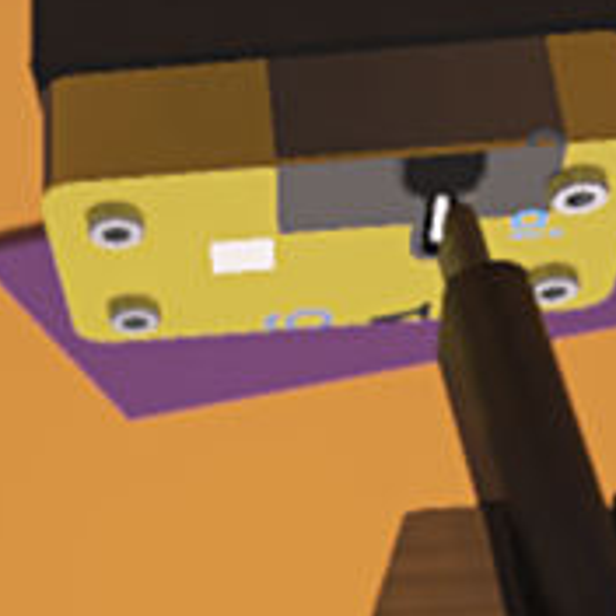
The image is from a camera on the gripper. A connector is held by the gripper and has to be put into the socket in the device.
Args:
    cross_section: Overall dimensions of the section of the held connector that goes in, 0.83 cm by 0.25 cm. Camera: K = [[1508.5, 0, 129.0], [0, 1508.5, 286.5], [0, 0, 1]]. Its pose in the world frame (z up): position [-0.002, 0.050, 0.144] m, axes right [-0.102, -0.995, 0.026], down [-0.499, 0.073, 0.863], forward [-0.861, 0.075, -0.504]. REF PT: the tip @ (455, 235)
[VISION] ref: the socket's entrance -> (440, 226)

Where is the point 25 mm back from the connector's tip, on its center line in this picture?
(548, 536)
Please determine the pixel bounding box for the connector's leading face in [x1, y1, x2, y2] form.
[437, 200, 475, 267]
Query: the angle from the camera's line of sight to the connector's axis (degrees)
55 deg
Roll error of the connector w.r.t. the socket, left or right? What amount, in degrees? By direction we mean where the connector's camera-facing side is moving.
0 deg
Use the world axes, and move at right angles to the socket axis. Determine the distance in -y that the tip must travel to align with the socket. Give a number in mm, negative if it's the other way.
-0.2
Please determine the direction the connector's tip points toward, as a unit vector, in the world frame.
[-0.09, 0.10, -0.99]
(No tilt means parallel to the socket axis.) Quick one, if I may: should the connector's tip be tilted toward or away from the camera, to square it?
Toward
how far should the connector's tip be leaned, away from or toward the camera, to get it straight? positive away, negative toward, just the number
-4°
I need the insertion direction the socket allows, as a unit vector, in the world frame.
[0.00, 0.00, -1.00]
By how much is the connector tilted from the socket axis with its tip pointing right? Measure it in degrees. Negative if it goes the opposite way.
-6
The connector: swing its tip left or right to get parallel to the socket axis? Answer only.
Right
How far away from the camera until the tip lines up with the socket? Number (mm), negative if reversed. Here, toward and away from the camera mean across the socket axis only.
4.9
